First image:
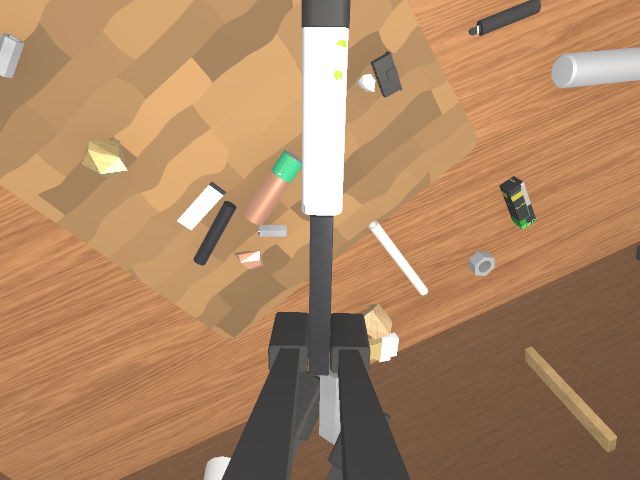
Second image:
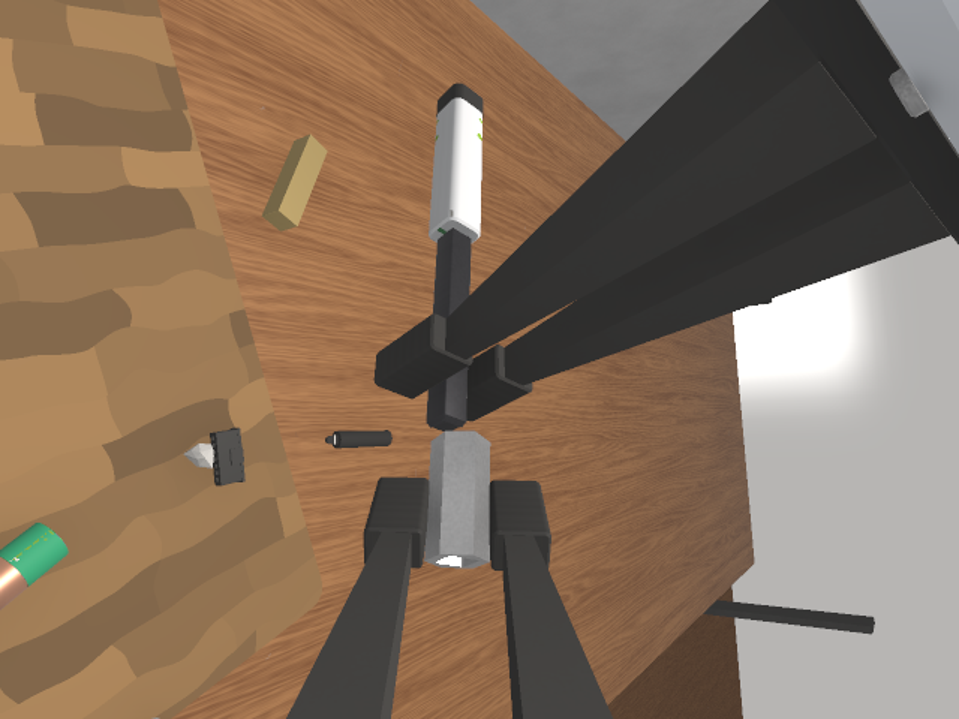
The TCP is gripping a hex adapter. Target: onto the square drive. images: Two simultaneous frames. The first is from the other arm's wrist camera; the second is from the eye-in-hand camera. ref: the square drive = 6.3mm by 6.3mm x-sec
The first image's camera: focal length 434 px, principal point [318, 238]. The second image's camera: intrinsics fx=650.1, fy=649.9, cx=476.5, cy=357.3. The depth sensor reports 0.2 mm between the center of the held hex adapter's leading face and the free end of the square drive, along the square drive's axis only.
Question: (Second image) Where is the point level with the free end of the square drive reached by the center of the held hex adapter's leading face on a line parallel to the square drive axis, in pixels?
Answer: [460, 439]
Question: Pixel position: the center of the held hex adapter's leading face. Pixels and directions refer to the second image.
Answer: [460, 440]
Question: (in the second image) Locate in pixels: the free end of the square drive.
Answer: [446, 427]
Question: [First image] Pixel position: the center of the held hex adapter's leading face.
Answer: [339, 366]
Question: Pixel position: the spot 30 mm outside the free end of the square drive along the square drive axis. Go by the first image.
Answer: [317, 445]
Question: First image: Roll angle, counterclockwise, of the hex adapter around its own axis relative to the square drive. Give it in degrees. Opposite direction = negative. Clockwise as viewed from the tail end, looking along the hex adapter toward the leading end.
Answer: 11
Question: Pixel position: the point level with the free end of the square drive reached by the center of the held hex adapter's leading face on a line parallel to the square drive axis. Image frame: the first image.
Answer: [339, 365]
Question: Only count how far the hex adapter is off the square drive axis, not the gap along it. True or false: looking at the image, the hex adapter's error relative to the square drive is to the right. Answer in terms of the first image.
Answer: True
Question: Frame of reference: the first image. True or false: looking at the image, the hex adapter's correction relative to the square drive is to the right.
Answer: False
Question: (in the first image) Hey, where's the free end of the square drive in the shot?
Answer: [318, 371]
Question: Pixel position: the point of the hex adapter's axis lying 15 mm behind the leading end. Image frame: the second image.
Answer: [458, 507]
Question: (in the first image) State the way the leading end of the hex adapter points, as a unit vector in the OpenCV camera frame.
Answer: [0.01, -0.94, -0.34]
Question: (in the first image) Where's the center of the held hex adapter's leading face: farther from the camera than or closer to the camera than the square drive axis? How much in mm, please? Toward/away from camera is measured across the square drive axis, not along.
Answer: 3 mm farther
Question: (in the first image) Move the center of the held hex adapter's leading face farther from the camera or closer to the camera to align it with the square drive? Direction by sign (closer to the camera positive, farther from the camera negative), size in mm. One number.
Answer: 3
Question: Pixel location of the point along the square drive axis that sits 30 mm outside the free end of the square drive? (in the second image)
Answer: [439, 573]
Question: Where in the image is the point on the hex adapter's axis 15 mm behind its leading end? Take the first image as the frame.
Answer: [338, 404]
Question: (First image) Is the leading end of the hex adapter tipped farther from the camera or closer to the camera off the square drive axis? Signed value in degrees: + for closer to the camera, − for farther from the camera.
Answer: 0
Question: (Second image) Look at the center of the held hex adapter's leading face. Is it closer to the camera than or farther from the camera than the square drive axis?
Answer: farther
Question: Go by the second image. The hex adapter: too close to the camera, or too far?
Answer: Too far
